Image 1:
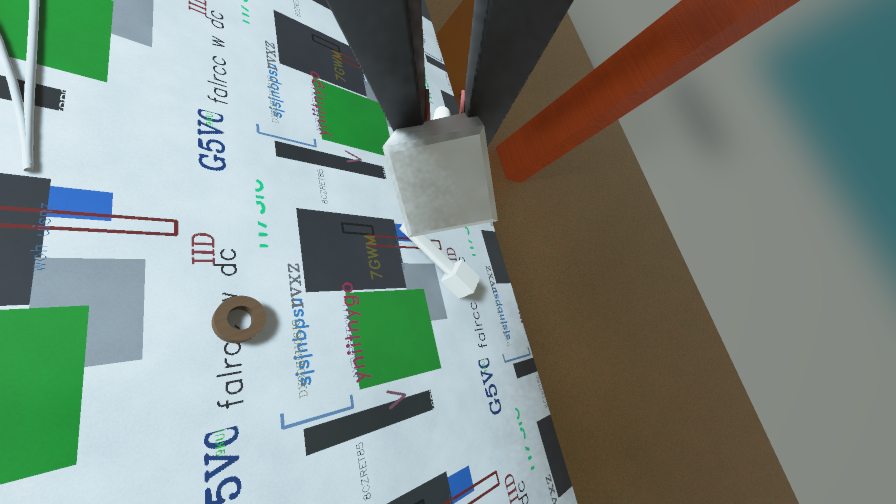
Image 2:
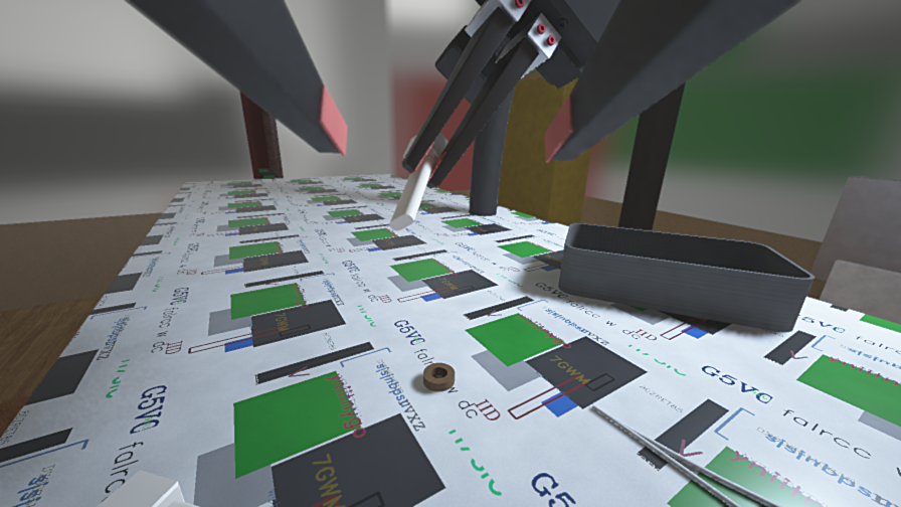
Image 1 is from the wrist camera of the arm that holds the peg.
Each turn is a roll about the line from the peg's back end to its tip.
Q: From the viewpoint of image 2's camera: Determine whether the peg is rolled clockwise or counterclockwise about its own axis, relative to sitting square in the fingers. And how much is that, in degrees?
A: 13° clockwise

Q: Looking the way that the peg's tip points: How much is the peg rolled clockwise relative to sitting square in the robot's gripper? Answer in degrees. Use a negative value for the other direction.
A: -13

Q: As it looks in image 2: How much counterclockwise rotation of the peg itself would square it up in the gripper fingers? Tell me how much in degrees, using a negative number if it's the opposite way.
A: 13

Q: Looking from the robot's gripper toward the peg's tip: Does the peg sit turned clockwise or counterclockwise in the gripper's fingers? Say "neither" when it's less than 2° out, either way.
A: counterclockwise
